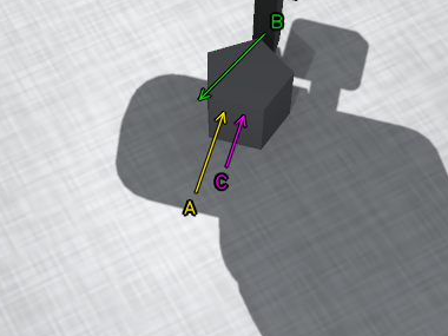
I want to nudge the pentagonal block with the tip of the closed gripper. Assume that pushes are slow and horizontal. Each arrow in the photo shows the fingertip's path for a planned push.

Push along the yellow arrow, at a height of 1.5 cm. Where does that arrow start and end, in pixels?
From (196, 192) to (223, 112)

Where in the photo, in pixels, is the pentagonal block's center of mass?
(245, 94)

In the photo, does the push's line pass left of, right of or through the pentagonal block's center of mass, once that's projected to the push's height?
Left of it

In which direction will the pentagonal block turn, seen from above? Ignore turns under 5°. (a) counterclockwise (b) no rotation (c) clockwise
c
